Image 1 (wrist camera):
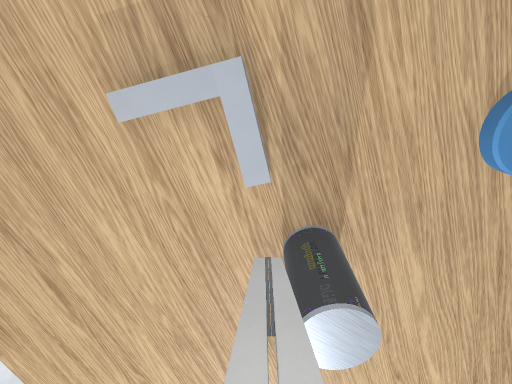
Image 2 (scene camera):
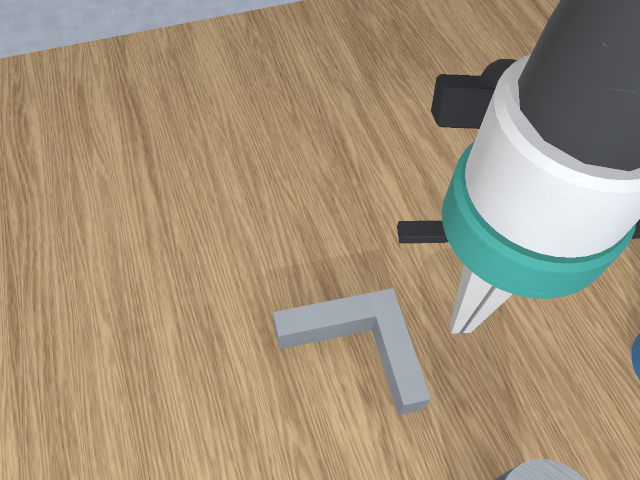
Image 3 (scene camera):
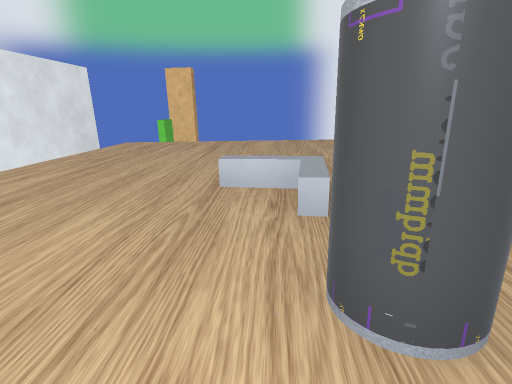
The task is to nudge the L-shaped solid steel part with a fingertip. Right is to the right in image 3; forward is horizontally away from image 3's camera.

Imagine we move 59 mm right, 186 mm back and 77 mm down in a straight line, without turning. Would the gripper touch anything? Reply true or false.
true
